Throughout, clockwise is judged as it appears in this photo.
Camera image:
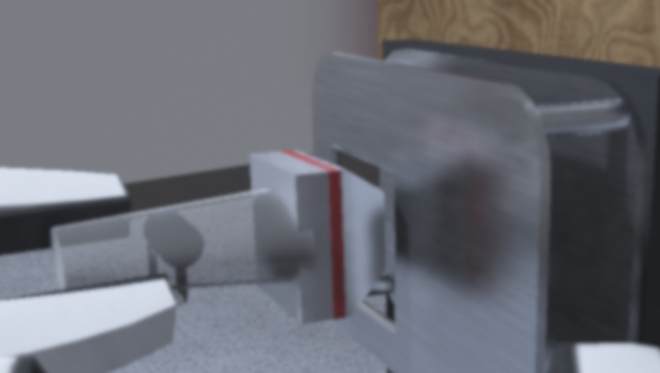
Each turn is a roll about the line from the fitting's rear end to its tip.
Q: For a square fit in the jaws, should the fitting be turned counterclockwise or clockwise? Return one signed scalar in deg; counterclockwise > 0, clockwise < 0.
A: -28
